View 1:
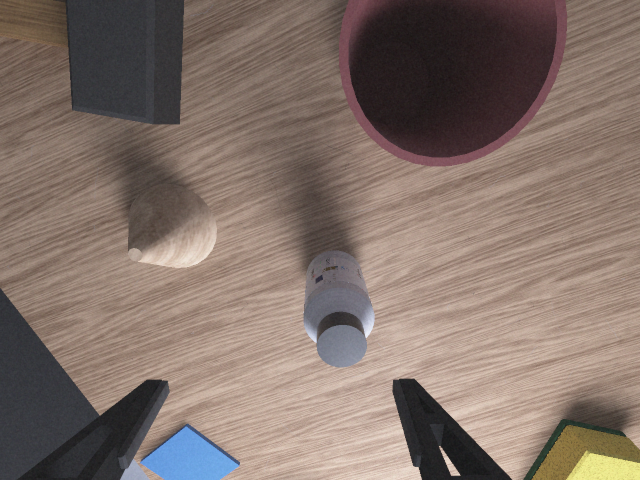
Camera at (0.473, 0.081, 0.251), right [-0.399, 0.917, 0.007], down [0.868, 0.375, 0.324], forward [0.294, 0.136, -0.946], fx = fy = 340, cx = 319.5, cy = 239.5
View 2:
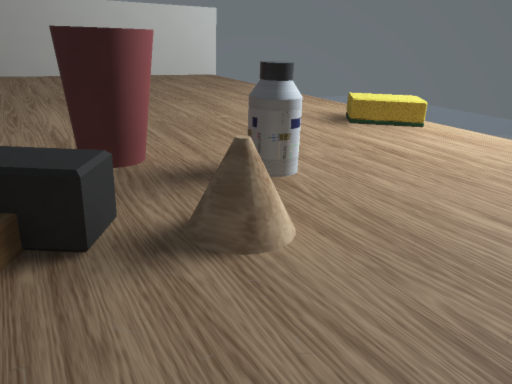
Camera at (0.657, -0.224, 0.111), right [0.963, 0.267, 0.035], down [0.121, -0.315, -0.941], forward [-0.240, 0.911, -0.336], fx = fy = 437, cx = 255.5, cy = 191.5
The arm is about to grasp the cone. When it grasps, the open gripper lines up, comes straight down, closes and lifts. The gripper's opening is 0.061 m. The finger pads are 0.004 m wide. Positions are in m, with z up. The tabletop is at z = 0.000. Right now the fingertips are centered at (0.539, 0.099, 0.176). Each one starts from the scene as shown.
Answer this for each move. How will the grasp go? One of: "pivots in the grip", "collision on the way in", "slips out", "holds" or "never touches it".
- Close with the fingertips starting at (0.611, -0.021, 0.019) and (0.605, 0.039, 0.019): slips out
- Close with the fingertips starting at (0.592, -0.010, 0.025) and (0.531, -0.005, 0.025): collision on the way in
